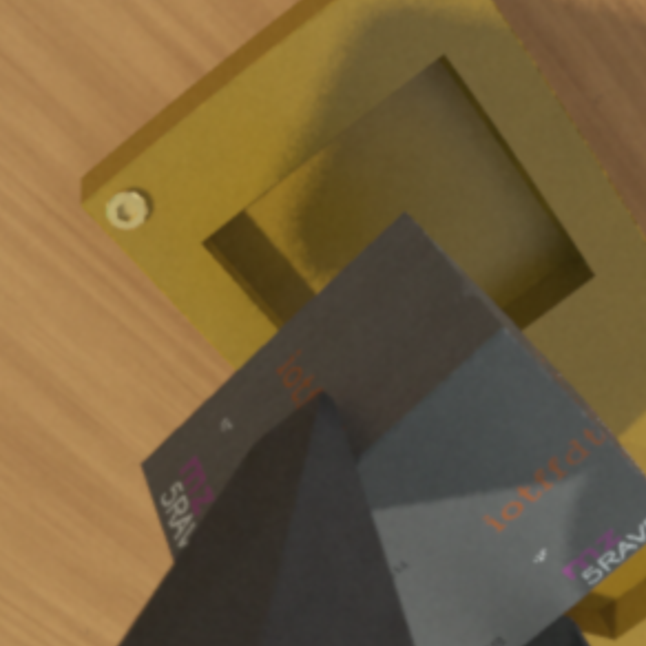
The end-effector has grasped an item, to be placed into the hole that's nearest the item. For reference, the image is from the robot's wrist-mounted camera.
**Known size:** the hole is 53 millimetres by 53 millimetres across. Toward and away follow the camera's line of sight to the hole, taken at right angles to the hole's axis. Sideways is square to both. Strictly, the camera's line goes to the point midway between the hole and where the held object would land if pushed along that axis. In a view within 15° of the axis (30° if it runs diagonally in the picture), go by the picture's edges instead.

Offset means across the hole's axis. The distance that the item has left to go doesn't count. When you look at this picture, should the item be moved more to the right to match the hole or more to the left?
right
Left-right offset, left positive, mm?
19 mm
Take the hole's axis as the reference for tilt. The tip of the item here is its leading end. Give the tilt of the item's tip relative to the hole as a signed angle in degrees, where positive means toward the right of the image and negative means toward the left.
-3°
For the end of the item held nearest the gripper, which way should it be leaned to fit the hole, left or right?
left
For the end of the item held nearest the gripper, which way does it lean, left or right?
right
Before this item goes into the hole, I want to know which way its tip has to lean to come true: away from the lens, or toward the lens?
Away from the lens
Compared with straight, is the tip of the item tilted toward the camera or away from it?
The tip is tilted 12° toward the camera.
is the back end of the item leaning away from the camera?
yes
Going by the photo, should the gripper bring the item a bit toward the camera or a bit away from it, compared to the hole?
A bit toward the camera, 4 mm.
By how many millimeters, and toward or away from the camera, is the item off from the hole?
4 mm away from the camera.
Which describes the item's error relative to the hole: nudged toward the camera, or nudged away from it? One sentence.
It's nudged away from the camera.
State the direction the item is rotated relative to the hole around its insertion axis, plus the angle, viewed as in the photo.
counterclockwise, 6°
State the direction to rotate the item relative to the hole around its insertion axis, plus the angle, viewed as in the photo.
clockwise, 6°
